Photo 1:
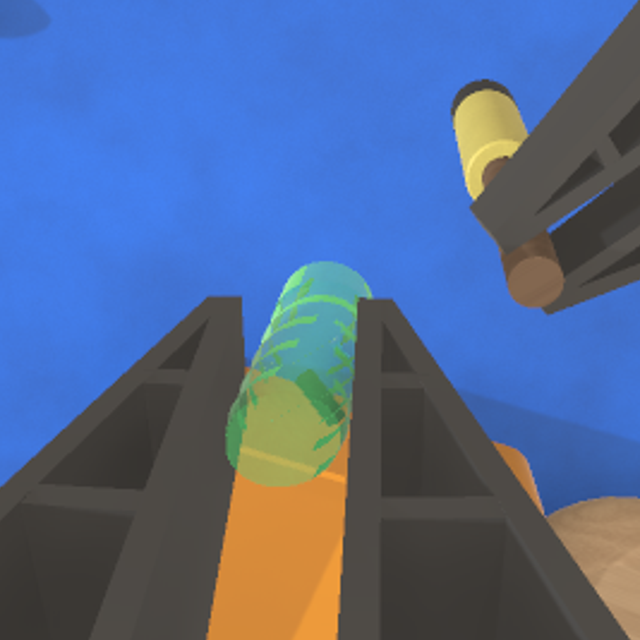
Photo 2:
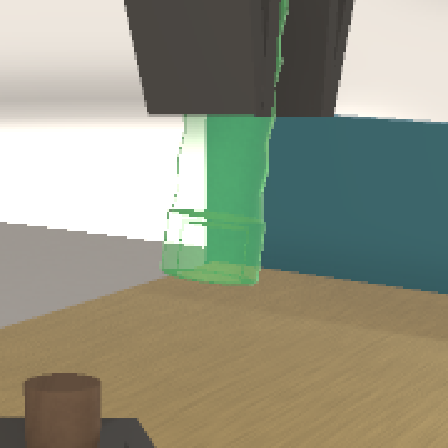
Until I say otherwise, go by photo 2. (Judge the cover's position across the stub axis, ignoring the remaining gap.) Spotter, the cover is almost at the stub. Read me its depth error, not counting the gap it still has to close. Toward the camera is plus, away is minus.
-28.4 mm
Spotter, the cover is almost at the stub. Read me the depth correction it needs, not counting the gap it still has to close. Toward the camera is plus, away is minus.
+28.4 mm
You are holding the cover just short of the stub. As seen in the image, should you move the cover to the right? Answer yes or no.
No
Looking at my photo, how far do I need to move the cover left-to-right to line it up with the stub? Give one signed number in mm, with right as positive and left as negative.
-20.2 mm
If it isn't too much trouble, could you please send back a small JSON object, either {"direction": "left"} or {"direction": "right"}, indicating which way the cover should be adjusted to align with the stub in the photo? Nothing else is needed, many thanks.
{"direction": "left"}
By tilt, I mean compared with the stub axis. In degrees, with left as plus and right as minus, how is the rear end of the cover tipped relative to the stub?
-7°
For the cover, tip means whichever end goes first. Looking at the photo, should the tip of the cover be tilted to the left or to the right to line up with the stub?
To the right.
